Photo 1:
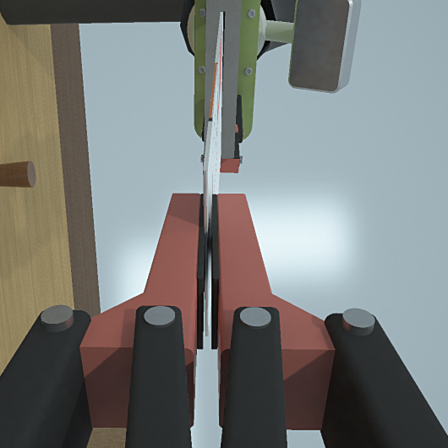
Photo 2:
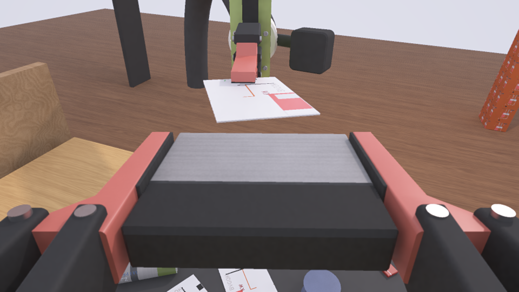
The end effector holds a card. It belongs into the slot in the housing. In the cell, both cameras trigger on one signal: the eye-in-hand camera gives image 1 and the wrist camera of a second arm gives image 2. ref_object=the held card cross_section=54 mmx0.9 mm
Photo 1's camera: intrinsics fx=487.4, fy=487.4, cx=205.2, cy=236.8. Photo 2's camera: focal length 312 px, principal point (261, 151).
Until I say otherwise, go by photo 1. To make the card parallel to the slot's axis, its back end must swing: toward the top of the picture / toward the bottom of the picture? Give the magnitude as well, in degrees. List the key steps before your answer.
Tip at (220, 90)
50 mm back along its center line: (213, 174)
If it were straight, that would be at (217, 130)
The difference has a component of 45.3 px toward the bottom of the picture
At about 3.51 px/mm, that's 45.3 / 3.51 = 12.9 mm
Its back end leans asin(12.9 / 50) = 15° that way, so its tip points toward the top of the picture
So: 15 deg up
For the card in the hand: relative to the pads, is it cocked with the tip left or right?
Right
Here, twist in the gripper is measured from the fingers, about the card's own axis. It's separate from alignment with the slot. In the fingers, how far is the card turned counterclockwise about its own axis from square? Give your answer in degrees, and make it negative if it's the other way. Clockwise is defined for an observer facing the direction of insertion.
1
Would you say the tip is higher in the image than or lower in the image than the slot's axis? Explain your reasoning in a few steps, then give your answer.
Tip at (220, 90), slot at (221, 82)
Gap along the axis ≈ 34.2 mm
Pushed straight in, it lands at (222, 73)
Its miss has a component of 9.0 px toward the top of the picture
Scale that way ≈ 2.47 px/mm
Offset = 9.0 / 2.47 = 3.6 mm
So: Higher
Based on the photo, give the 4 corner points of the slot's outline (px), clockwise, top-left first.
(221, 14), (225, 14), (220, 142), (217, 142)
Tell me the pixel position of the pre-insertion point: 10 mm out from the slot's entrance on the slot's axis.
(220, 87)
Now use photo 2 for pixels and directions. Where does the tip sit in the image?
(270, 118)
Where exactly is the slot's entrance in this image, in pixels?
(262, 148)
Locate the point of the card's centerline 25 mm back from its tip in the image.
(259, 103)
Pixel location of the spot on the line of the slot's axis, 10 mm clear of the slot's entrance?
(262, 138)
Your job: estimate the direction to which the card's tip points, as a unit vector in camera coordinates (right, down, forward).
[0.24, 0.43, -0.87]
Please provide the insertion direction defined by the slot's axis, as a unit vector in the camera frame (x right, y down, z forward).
[-0.02, 0.46, -0.89]
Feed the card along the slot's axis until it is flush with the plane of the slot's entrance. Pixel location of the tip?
(271, 148)
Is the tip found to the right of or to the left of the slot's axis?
Right
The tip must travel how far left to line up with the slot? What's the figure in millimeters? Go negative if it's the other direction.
3.7
